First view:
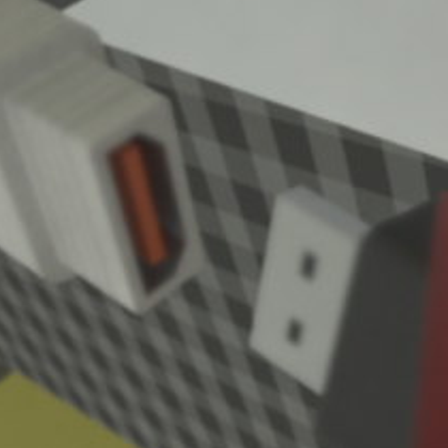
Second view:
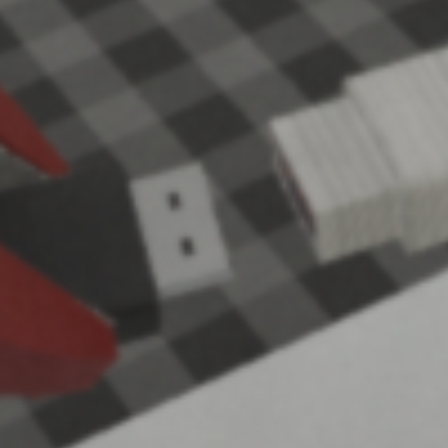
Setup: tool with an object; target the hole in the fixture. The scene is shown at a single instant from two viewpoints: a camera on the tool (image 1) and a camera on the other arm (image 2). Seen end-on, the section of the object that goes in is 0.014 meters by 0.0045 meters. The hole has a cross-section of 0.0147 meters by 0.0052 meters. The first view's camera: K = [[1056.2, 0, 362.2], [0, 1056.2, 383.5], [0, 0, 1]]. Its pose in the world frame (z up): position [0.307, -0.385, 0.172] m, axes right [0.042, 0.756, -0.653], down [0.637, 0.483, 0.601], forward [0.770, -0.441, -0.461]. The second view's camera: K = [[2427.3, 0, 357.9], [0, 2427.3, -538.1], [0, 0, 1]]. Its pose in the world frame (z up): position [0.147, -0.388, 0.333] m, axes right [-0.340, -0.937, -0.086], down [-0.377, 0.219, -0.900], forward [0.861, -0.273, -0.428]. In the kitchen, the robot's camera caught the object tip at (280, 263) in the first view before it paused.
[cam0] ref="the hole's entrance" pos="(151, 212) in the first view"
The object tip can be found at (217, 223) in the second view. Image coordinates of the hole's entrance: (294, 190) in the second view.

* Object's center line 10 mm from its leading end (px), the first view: (377, 326)
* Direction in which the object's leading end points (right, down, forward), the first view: [-0.76, -0.52, 0.39]
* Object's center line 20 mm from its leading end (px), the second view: (49, 270)
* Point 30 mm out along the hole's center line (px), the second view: (43, 270)
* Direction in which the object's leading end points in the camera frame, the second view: [0.96, -0.20, 0.21]
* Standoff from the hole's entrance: 0.9 cm
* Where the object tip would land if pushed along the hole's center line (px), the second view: (288, 200)
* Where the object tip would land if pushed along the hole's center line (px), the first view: (202, 217)
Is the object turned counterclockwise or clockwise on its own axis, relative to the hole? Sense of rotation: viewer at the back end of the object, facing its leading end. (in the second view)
Clockwise
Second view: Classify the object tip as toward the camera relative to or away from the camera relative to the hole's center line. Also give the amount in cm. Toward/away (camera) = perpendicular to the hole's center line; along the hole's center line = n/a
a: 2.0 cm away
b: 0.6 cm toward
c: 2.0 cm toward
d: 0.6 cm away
d
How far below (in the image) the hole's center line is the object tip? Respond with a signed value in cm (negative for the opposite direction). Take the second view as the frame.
0.1
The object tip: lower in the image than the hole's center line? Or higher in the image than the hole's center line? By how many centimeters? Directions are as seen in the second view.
Lower, 0.1 cm
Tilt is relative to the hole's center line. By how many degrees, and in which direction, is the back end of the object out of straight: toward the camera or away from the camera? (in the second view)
3°, away from the camera
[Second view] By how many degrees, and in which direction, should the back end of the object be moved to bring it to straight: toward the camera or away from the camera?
3°, toward the camera
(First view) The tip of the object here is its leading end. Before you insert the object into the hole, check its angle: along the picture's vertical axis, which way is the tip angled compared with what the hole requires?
Up
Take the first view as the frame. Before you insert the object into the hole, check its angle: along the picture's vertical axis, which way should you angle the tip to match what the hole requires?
Down
